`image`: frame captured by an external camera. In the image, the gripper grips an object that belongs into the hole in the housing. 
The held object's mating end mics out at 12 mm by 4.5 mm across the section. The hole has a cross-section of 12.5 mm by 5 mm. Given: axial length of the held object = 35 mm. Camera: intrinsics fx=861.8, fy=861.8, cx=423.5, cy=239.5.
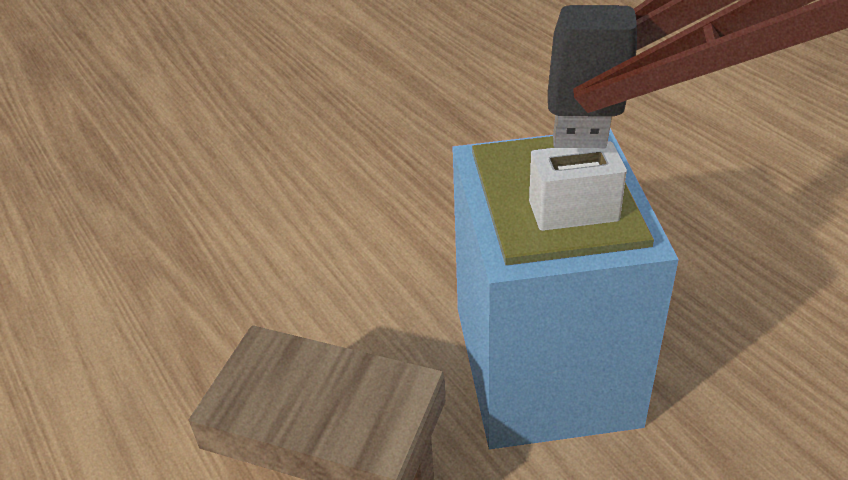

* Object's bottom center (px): (579, 141)
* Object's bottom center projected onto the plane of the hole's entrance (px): (577, 160)

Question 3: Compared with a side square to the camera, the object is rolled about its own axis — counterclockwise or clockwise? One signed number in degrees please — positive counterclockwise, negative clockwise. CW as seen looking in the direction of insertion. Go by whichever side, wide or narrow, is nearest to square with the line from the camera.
10

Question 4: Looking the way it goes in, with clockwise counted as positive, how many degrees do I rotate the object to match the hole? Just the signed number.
-11

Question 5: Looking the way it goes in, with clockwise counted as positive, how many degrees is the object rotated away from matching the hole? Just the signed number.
+11
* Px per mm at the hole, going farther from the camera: 2.5
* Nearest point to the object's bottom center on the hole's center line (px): (579, 141)
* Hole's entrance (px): (578, 161)

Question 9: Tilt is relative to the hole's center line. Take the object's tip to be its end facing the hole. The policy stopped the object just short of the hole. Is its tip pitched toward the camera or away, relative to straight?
Its tip is pitched away from the camera.

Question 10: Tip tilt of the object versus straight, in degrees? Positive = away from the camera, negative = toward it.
+10°
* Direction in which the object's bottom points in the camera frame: [0.04, 0.61, 0.79]

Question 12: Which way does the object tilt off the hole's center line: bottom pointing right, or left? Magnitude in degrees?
3 deg left
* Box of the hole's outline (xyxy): [549, 151, 607, 170]
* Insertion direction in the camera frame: [0.05, 0.75, 0.66]
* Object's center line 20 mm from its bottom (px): (589, 75)
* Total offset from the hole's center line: 0.01 cm
